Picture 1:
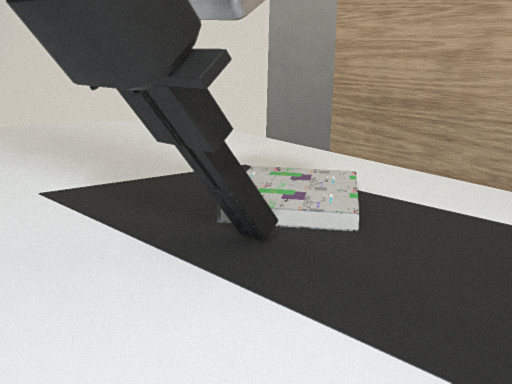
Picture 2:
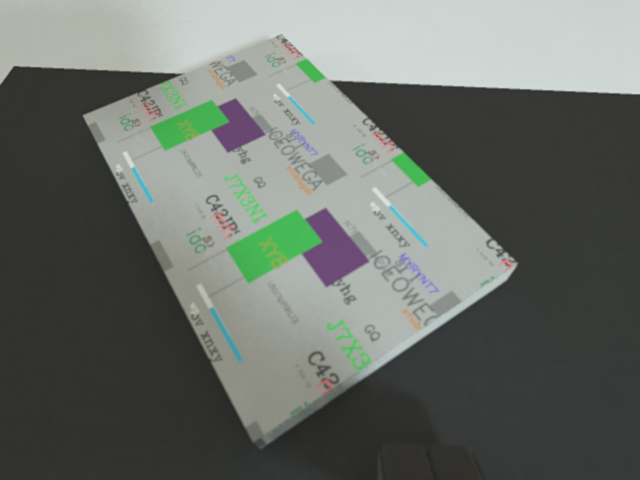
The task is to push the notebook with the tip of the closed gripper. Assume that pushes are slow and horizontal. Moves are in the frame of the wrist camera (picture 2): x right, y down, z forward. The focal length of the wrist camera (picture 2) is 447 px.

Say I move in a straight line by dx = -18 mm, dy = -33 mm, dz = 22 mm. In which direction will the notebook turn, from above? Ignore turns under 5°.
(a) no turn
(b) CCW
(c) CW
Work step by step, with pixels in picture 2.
The push goes from (423, 474) to (343, 317).
In picture 2, it goes mostly up.
The center of mass is at (273, 190).
The push's line passes through the center of mass.
Pushing up, through the center of mass, slides it with almost no turn.
Answer: a
